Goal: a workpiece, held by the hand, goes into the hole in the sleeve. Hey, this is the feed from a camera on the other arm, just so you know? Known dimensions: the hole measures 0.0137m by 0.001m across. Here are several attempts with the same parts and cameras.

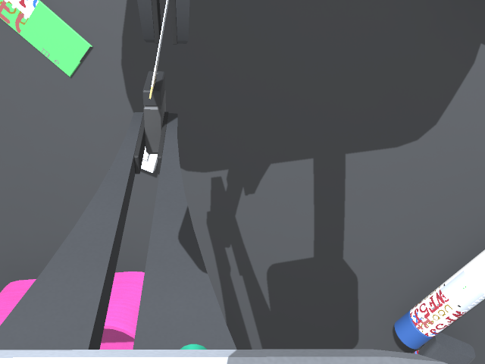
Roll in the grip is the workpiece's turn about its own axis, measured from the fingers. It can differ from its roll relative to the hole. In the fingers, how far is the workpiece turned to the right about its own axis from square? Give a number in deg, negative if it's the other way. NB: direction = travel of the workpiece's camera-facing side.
0.0
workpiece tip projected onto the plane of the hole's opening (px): [152, 91]
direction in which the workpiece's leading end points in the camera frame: [-0.25, 0.83, 0.51]

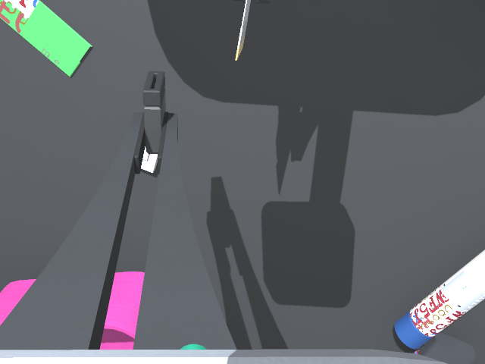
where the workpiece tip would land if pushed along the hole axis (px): [237, 89]
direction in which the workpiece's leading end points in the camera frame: [-0.17, 0.83, 0.53]

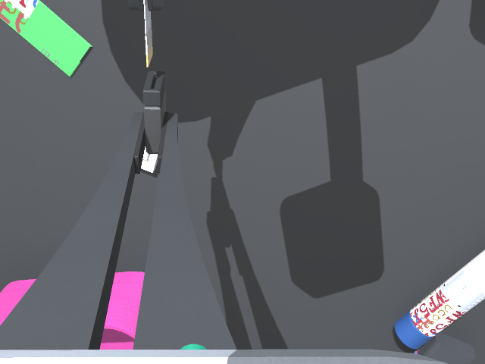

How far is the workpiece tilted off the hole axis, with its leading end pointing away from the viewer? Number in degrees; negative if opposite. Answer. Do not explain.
-1.2
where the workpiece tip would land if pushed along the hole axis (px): [150, 77]
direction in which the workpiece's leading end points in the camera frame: [-0.05, 0.85, 0.52]
